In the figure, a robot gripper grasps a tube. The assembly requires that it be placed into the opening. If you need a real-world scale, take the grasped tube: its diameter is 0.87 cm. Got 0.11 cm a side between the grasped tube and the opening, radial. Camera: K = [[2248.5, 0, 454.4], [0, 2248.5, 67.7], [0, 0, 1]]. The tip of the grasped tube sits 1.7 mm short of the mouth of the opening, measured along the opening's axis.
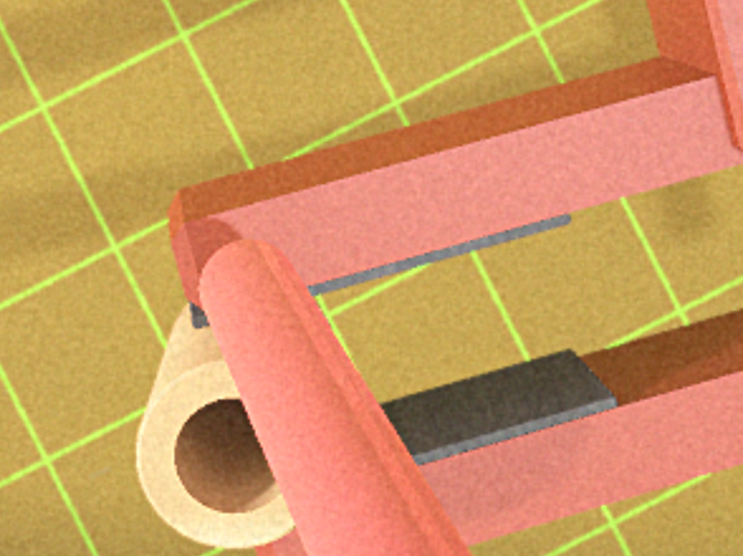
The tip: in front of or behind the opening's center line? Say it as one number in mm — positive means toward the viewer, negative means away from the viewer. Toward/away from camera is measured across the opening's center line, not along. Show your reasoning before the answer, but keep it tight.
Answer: Tip at (248, 287), opening at (234, 455)
Gap along the axis ≈ 1.7 mm
Pushed straight in, it lands at (249, 282)
Its miss has a component of 173.0 px toward the viewer
Scale that way ≈ 10.81 px/mm
Offset = 173.0 / 10.81 = 16.0 mm
So: 16.0
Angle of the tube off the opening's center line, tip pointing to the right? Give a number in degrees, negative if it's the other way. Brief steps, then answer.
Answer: Tip at (248, 287)
50 mm back along its center line: (342, 468)
If it were straight, that would be at (207, 469)
The difference has a component of 131.7 px to the right
At about 14.99 px/mm, that's 131.7 / 14.99 = 8.8 mm
Its back end leans asin(8.8 / 50) = 10° that way, so its tip points to the left
So: -10
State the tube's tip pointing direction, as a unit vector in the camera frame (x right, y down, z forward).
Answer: [-0.21, -0.15, 0.97]
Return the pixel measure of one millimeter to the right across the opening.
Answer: 11.1
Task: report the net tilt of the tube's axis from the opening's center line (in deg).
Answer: 10
